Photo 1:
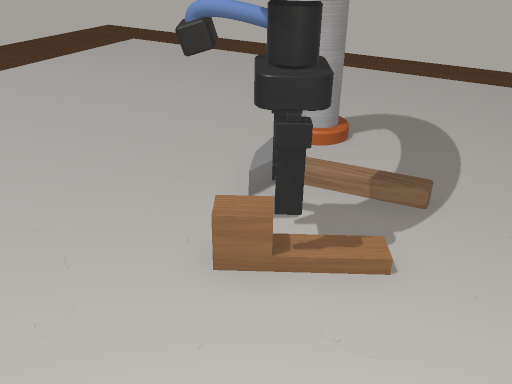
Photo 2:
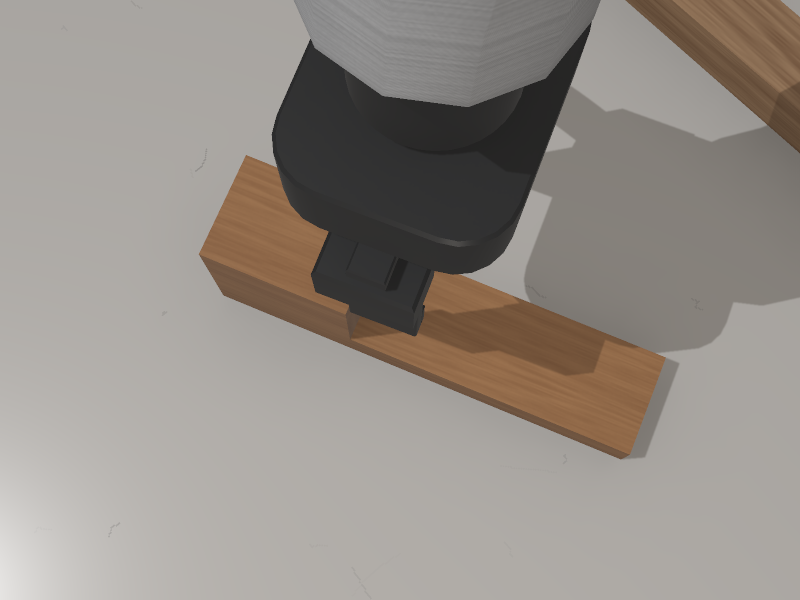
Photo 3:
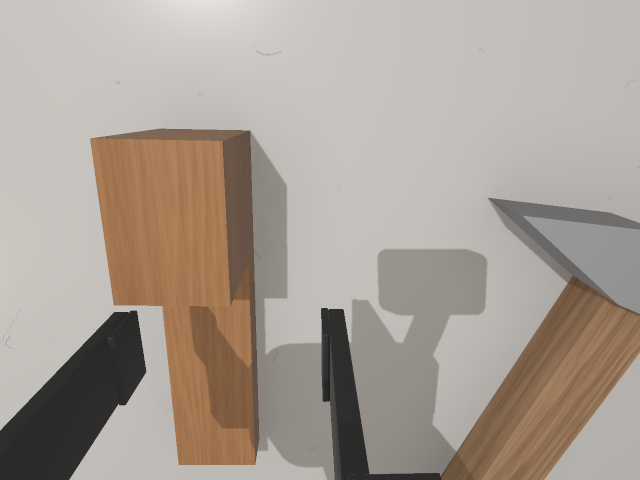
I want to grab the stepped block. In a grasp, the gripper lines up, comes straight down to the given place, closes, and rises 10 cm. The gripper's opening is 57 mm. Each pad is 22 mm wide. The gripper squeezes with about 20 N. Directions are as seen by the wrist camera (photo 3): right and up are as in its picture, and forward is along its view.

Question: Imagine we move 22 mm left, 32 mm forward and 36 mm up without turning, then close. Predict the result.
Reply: It's held firmly, and lifts cleanly.
